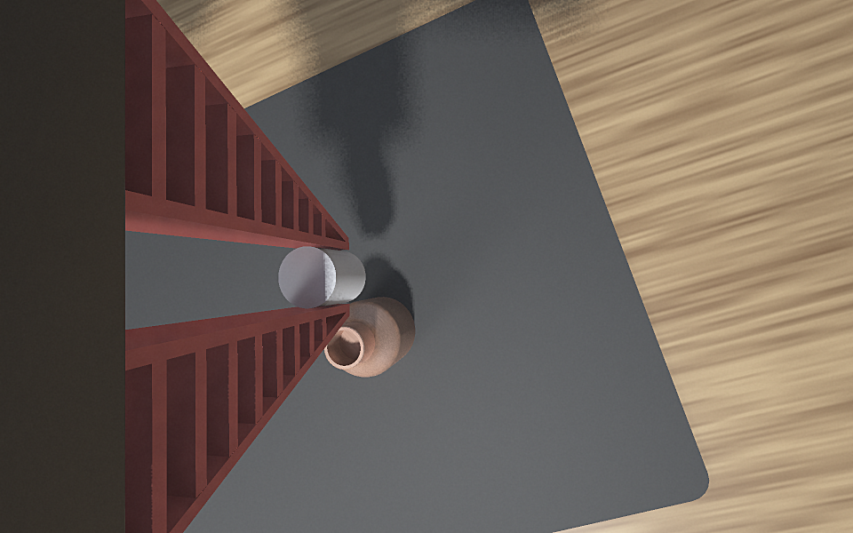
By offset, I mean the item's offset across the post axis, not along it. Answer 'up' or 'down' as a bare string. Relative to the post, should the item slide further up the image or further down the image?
down
